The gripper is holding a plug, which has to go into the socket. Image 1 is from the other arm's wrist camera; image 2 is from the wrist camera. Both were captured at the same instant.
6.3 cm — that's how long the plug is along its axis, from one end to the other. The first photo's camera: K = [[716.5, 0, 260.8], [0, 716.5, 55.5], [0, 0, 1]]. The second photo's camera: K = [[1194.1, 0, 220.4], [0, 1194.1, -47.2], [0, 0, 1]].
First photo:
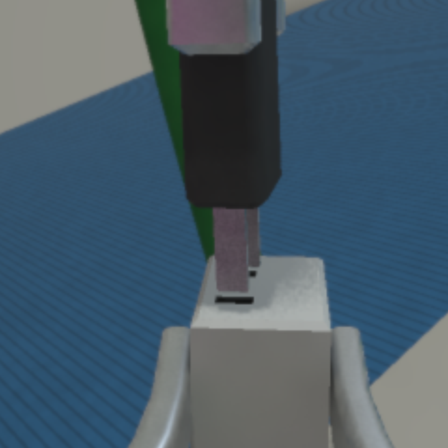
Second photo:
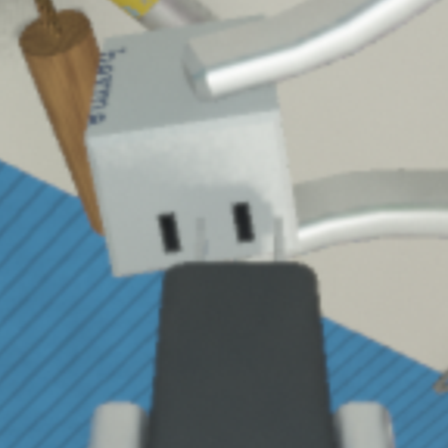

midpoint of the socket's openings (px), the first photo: [236, 286]
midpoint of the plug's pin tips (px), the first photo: [239, 278]
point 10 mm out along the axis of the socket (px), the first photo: [236, 241]
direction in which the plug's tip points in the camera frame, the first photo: [0.04, 0.99, 0.09]
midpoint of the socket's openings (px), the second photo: [206, 228]
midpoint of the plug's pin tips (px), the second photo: [239, 231]
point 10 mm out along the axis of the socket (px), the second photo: [206, 260]
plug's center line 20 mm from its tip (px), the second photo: [240, 308]
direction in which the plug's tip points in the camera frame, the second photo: [0.01, -0.36, 0.93]
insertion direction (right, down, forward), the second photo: [-0.02, -0.31, 0.95]
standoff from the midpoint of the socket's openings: 4.4 mm
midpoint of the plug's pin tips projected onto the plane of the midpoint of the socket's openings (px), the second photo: [238, 217]
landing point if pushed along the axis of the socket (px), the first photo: [239, 298]

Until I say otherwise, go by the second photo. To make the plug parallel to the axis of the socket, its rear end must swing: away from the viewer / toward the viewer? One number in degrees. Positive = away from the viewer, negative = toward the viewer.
-3

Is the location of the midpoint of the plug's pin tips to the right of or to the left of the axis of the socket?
right

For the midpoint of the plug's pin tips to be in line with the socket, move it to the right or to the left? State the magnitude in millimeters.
left, 5.6 mm

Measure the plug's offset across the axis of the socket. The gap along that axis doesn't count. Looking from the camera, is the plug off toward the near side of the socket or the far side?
Near side

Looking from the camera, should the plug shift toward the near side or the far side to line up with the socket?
Far side

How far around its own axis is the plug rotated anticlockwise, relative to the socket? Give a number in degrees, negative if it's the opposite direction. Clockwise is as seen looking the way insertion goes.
-8
